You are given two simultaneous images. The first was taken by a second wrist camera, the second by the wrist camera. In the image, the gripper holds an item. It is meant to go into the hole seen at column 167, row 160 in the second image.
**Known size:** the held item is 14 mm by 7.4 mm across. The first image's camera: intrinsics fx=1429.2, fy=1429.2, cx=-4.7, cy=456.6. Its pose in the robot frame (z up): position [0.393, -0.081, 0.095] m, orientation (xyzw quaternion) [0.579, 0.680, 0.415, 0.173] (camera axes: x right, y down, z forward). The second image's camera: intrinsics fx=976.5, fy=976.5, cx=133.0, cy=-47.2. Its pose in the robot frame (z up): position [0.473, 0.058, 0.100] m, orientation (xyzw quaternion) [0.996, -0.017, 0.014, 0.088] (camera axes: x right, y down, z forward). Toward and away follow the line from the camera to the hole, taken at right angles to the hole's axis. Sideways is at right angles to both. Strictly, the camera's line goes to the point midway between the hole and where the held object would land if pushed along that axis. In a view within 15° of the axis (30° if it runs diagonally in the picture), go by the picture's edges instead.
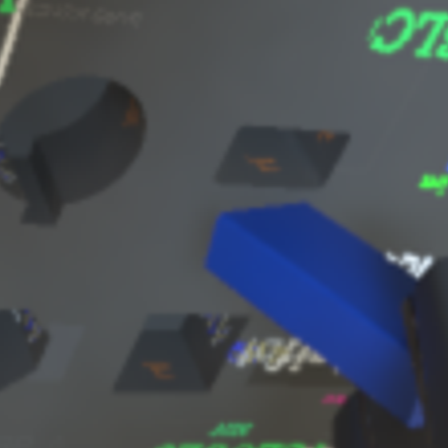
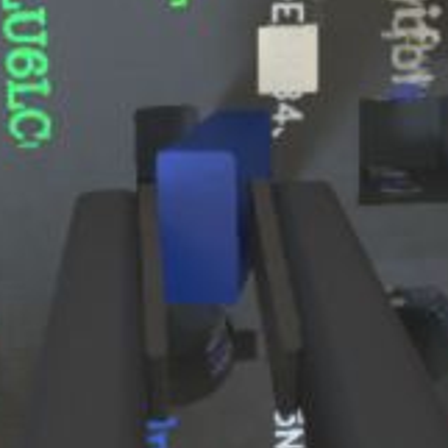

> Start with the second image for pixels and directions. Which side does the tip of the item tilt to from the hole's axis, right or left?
right
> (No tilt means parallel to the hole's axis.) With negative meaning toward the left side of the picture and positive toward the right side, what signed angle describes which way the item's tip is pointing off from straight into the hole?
+11°
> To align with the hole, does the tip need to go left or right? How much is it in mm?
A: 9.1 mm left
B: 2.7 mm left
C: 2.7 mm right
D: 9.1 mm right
A
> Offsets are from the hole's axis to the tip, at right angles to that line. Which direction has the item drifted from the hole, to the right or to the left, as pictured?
It has drifted to the right.
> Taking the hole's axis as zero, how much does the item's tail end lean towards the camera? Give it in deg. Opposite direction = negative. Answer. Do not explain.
16
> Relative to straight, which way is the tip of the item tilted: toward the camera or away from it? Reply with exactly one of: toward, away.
away
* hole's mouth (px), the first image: (282, 158)
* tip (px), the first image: (256, 235)
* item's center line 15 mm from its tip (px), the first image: (341, 296)
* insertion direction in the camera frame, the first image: [-0.25, -0.76, 0.60]
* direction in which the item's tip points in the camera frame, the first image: [-0.50, -0.55, 0.66]
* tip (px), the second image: (242, 165)
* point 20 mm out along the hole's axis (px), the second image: (179, 230)
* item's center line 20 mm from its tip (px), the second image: (219, 197)
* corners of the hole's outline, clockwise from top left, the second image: (133, 106), (199, 104), (201, 213), (137, 216)
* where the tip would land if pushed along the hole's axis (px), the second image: (239, 158)
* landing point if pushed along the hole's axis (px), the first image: (249, 221)
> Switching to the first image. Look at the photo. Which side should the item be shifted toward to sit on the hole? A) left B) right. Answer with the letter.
B
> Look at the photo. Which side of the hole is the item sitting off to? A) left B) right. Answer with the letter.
A
